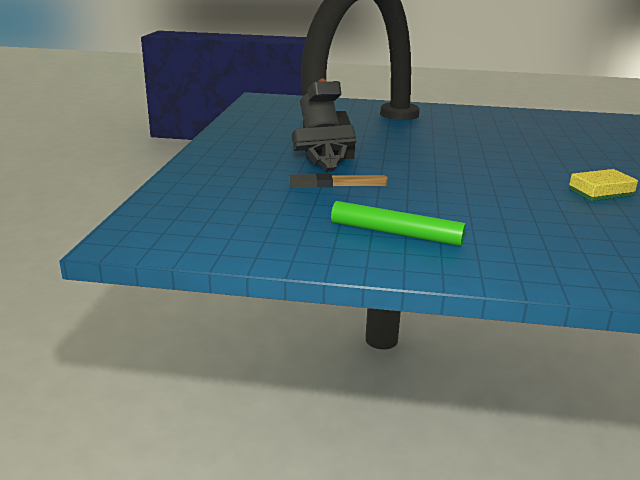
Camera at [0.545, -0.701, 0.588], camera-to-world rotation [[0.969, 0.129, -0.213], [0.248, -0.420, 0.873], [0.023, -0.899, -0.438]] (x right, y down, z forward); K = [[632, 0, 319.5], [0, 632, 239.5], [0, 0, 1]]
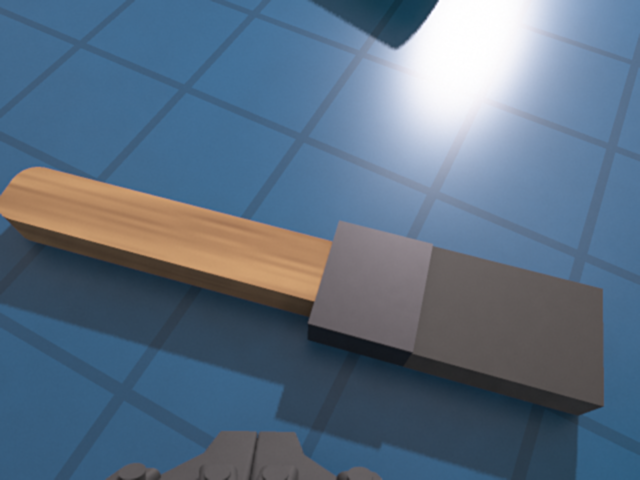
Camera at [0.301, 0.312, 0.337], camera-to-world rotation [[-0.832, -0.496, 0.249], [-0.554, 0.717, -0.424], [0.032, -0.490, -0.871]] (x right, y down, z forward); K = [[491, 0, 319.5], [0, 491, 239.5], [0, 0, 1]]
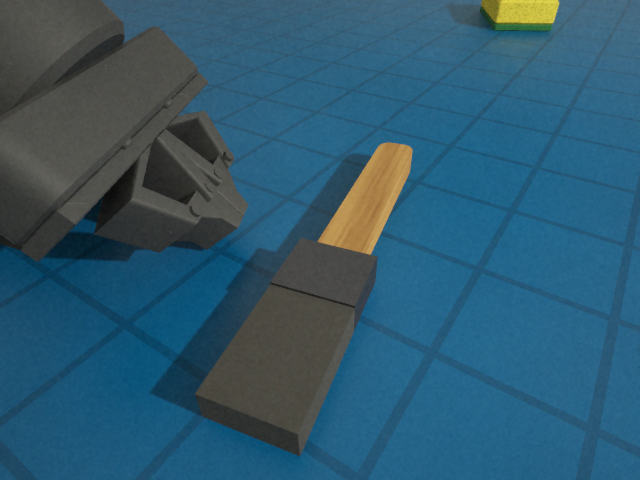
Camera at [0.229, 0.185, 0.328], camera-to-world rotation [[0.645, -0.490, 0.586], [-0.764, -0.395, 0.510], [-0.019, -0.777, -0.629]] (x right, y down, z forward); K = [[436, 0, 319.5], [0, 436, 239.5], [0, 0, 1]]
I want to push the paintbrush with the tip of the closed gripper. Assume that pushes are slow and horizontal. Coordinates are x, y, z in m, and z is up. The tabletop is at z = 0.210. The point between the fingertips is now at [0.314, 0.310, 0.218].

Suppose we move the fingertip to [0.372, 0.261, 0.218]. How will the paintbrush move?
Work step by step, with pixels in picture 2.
The push goes from [257, 473] to [199, 195].
In picture 2, it goes mostly up.
The center of mass is at [317, 278].
The push's line passes left of the center of mass.
Pushing up, left of the center of mass, turns it clockwise.
Answer: It slides, and turns clockwise by about 20° (seen from above).
